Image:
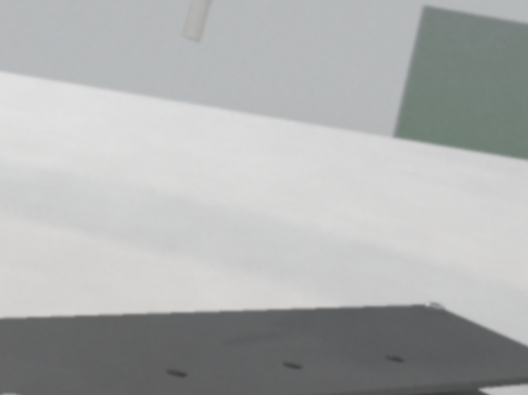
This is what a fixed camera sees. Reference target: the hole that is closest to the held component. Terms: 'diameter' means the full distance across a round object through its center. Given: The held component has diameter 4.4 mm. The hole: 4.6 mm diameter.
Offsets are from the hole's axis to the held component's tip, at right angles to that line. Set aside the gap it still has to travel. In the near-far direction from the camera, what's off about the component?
It's too far from the camera.

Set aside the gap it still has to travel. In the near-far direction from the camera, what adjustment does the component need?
Move it nearer the camera.

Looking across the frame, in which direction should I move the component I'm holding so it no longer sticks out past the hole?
To the right.

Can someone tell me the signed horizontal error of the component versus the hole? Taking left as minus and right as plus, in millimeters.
-10 mm
